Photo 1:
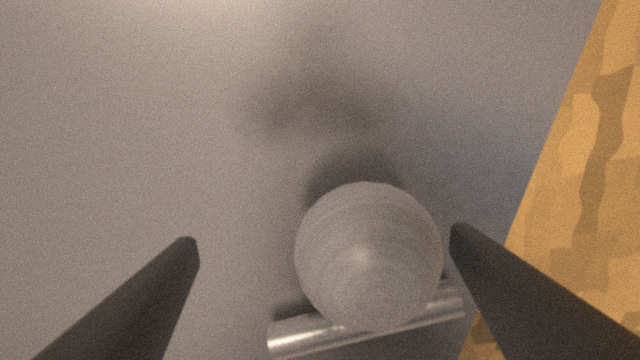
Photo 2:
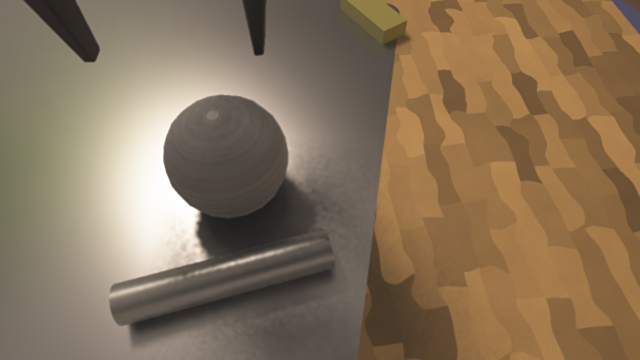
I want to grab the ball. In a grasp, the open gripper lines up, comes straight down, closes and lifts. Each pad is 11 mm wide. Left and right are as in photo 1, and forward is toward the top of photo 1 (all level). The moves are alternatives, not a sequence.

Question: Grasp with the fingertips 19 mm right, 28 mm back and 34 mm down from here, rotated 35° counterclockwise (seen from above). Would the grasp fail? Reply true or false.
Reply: false

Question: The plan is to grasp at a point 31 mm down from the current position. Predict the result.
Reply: A finger catches its edge, and pushes it aside.

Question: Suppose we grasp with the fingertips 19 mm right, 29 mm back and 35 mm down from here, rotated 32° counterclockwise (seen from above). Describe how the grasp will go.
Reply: It's held firmly, and lifts cleanly.

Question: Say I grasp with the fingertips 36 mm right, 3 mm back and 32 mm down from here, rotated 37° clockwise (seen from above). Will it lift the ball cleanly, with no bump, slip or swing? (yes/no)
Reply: no

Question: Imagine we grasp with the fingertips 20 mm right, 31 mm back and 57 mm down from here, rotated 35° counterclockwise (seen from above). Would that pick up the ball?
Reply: Yes

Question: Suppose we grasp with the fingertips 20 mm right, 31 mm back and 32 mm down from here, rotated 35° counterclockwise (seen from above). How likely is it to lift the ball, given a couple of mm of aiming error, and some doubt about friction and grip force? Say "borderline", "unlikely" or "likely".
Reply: likely
